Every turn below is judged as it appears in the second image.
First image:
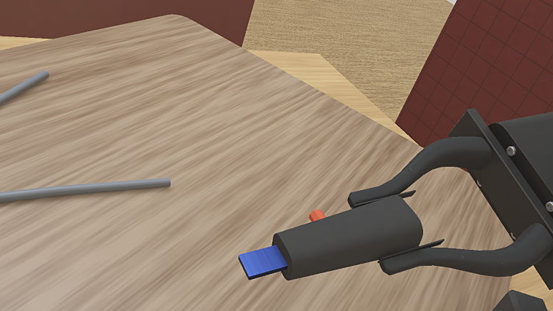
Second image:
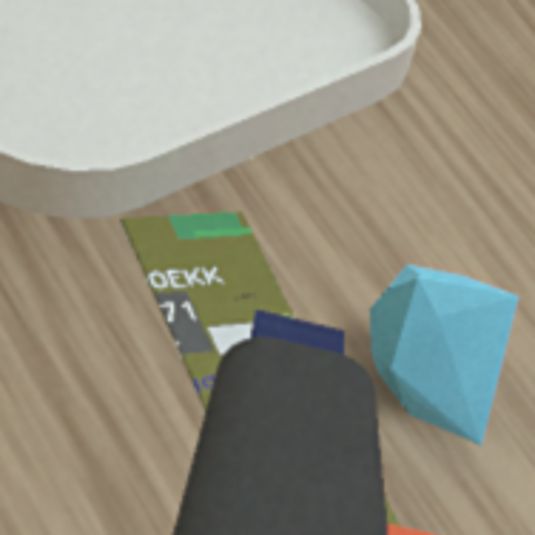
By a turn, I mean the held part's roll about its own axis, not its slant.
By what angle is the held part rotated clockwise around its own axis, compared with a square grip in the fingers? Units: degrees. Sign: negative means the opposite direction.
+15
